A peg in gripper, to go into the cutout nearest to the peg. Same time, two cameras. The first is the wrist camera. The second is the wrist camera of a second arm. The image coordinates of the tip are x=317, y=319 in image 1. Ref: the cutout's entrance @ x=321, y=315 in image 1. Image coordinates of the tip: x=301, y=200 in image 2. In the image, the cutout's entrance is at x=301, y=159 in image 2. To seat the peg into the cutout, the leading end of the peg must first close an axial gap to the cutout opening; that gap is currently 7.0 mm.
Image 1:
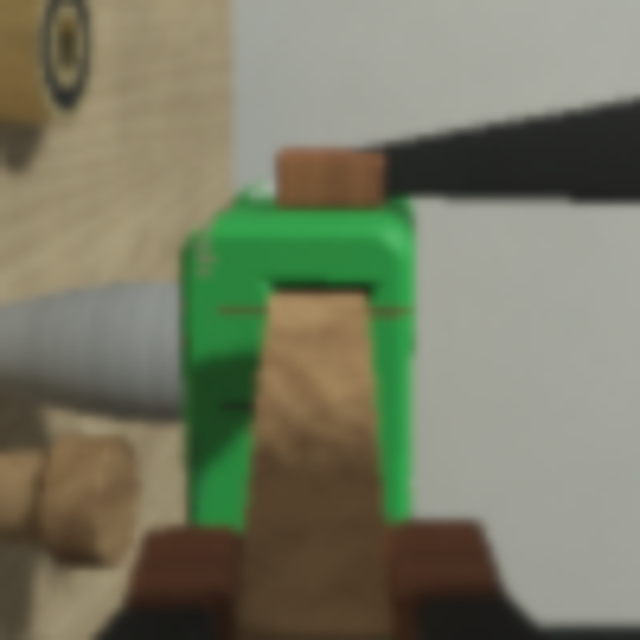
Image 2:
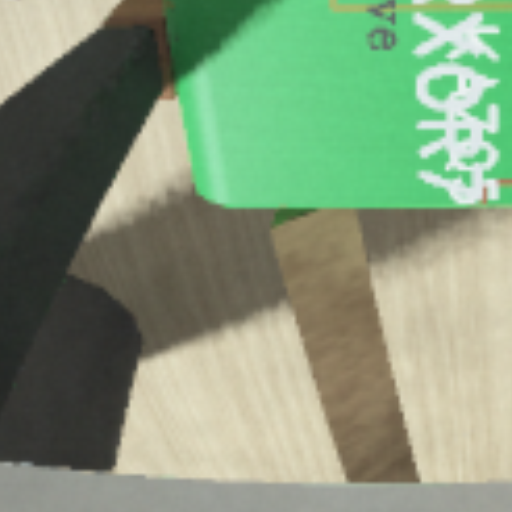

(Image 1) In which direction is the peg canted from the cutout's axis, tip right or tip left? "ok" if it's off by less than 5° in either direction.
ok

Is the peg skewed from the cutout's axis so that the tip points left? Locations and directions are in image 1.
yes

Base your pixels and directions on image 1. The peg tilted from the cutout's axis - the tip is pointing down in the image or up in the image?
up

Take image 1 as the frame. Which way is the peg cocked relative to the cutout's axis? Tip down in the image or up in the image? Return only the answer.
up

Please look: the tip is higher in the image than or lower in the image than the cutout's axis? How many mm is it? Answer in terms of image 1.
higher, 1 mm
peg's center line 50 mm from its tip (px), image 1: x=315, y=454
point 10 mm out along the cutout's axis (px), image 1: x=316, y=329
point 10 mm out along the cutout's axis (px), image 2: x=309, y=216
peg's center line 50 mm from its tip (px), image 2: x=365, y=437
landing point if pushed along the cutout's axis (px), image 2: x=296, y=159
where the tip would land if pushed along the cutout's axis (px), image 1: x=321, y=310

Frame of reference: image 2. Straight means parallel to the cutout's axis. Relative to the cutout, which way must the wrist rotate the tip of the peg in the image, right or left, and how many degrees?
Right, 5.1 degrees

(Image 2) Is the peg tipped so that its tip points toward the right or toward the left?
Its tip points toward the left.

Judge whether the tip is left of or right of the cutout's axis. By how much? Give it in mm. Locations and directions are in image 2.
left, 1 mm
